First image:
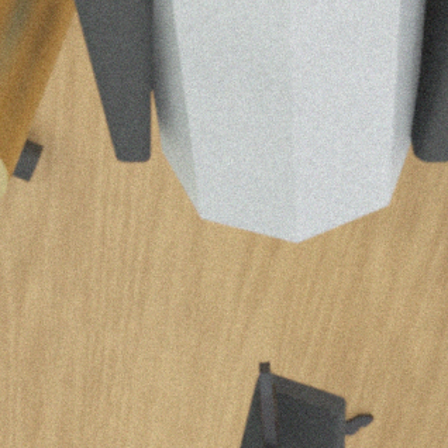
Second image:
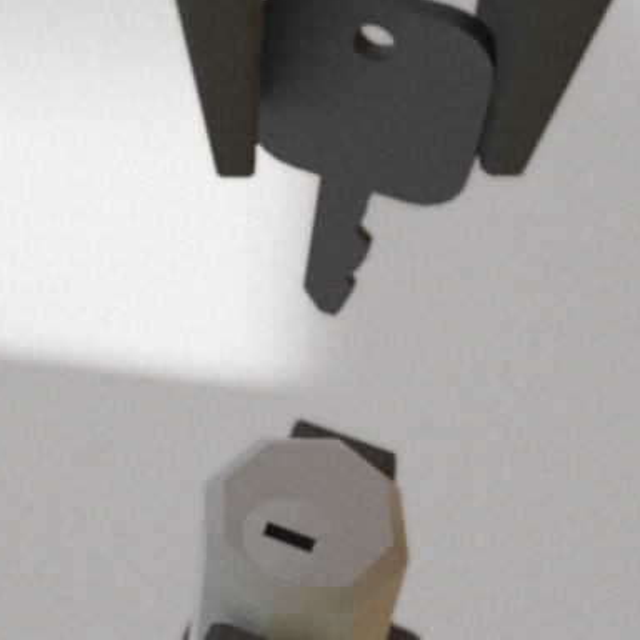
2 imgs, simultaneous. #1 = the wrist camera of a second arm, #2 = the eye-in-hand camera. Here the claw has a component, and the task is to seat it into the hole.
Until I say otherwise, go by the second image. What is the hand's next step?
It's lined up and straight, so guide it straight in.

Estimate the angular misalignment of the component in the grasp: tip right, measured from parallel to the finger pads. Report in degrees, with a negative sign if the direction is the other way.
-3

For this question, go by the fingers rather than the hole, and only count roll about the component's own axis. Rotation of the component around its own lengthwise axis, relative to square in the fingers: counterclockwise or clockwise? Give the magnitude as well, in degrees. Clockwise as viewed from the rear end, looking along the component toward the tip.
22° clockwise
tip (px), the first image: (264, 367)
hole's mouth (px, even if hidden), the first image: (248, 163)
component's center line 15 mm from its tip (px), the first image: (268, 415)
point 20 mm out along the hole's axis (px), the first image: (256, 259)
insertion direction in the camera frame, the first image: [-0.12, -0.62, -0.77]
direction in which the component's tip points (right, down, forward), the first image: [-0.12, -0.63, -0.77]
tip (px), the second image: (329, 308)
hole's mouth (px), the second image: (289, 537)
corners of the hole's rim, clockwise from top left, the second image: (267, 521), (316, 539), (311, 553), (261, 535)
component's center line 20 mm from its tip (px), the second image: (351, 182)
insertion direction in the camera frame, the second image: [-0.05, 0.69, 0.72]
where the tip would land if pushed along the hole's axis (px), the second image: (288, 536)
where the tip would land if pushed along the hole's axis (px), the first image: (248, 164)
